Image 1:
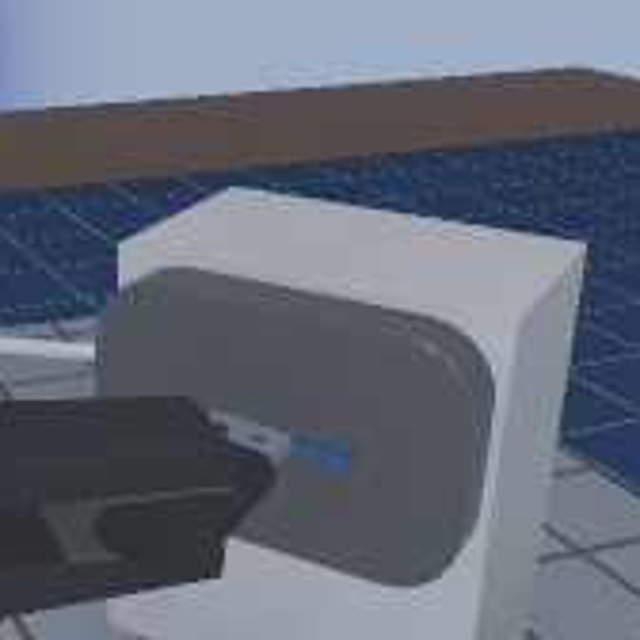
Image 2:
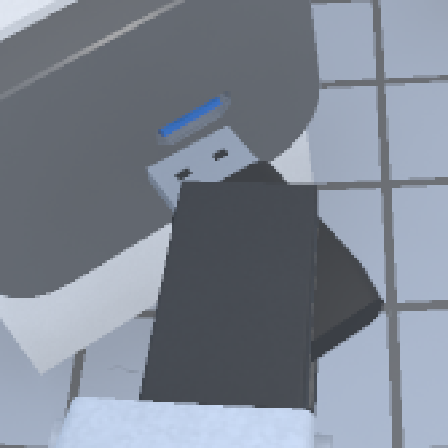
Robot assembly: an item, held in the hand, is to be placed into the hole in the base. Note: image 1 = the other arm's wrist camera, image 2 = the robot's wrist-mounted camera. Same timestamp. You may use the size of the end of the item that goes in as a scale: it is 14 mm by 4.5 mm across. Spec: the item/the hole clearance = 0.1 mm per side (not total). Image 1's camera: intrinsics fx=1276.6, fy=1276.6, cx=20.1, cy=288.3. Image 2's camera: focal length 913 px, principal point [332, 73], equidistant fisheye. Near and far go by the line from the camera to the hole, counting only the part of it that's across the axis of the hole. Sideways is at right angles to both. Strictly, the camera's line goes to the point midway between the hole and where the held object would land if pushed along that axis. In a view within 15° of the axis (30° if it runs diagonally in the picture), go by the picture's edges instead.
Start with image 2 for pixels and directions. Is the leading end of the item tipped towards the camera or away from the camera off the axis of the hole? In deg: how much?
towards, 4 deg

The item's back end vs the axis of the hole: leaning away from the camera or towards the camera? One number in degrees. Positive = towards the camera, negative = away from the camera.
-4

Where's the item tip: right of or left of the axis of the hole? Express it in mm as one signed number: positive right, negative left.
-4.3

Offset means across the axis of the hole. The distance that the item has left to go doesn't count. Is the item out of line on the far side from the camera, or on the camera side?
On the camera side, 8.3 mm.

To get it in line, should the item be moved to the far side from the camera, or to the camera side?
To the far side from the camera, 8.3 mm.
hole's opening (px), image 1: [313, 454]
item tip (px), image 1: [251, 433]
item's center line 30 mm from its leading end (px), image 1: [160, 523]
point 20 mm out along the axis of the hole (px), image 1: [263, 503]
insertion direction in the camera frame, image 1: [0.56, -0.28, 0.78]
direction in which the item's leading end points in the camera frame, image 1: [0.57, -0.34, 0.75]
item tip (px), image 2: [188, 155]
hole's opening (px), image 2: [194, 121]
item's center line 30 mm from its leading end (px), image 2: [308, 299]
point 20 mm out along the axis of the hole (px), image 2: [263, 196]
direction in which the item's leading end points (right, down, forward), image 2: [-0.61, -0.58, 0.54]
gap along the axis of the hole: 11.2 mm
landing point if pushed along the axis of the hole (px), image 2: [151, 112]
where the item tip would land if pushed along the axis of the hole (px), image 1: [279, 409]

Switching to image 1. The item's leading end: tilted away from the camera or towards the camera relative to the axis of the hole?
towards

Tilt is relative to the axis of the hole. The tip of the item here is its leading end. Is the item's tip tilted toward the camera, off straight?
Yes.
